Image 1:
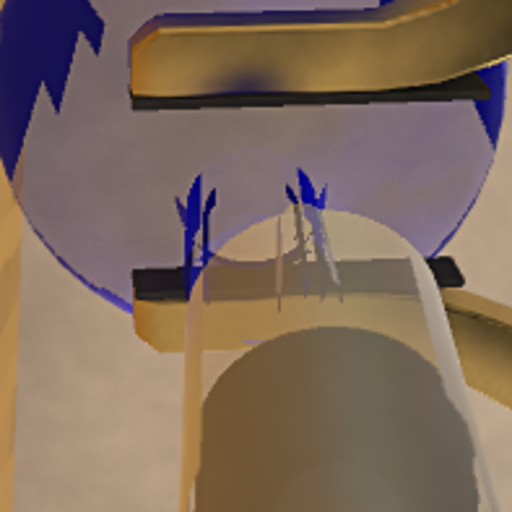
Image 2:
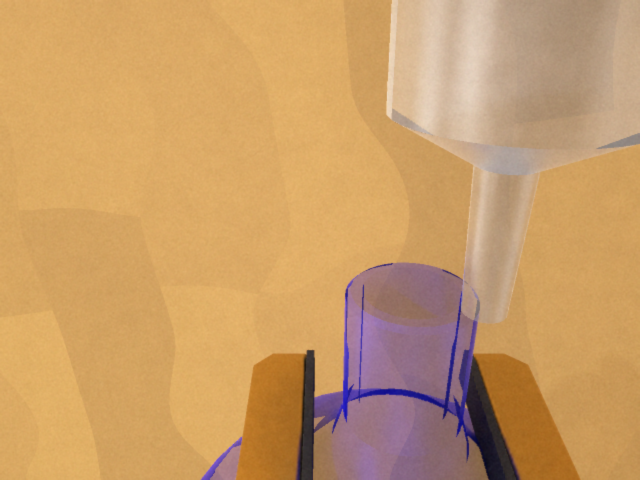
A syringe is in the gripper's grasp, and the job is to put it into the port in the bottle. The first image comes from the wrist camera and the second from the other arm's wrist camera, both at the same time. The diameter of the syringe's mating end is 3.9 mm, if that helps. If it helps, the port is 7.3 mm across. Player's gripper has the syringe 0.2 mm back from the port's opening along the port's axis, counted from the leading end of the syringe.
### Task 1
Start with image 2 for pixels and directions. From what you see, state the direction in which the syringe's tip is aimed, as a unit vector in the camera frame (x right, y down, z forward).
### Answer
[0.00, 0.90, 0.43]
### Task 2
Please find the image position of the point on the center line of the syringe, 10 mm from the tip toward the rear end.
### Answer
(505, 171)
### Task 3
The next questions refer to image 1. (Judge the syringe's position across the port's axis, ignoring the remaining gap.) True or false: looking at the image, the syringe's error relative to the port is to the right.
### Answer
True
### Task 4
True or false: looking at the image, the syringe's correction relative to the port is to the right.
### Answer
False
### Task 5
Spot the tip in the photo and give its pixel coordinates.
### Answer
(300, 224)
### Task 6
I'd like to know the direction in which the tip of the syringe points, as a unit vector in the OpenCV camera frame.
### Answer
[0.03, -0.55, 0.83]
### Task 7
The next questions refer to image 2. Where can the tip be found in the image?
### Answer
(483, 310)
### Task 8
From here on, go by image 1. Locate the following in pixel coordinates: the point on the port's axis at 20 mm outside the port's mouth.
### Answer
(264, 455)
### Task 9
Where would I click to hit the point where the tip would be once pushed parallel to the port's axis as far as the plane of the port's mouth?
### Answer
(300, 223)
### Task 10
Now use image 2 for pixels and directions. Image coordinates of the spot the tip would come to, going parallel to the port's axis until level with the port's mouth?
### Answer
(483, 312)
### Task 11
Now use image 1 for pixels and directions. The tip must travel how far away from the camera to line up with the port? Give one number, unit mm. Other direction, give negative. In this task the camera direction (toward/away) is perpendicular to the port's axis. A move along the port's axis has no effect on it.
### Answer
4
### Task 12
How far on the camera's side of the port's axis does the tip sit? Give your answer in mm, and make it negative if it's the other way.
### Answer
4
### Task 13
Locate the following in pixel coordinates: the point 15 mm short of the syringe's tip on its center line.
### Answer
(314, 341)
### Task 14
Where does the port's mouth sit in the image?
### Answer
(255, 283)
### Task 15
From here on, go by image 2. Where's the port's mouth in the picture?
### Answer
(411, 291)
